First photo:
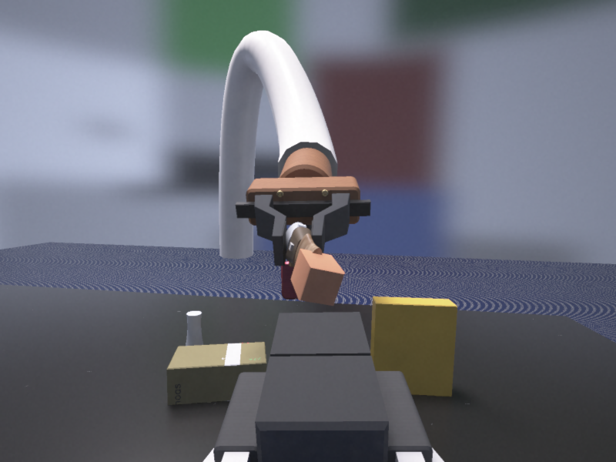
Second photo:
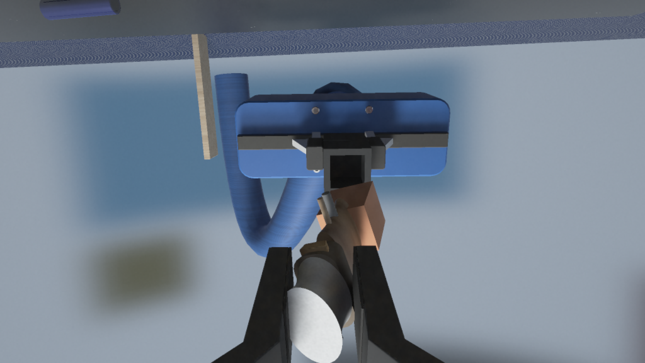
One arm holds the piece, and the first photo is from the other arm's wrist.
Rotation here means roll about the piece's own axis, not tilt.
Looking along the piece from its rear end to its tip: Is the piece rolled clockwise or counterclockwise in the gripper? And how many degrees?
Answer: counterclockwise, 19 deg

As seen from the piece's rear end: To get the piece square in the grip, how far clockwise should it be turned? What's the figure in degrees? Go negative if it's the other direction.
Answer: 19

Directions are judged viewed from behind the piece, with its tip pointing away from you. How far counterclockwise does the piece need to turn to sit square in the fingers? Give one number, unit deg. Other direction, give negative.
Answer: -19

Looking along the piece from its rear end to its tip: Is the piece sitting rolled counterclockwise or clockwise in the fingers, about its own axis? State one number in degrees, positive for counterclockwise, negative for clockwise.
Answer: 19
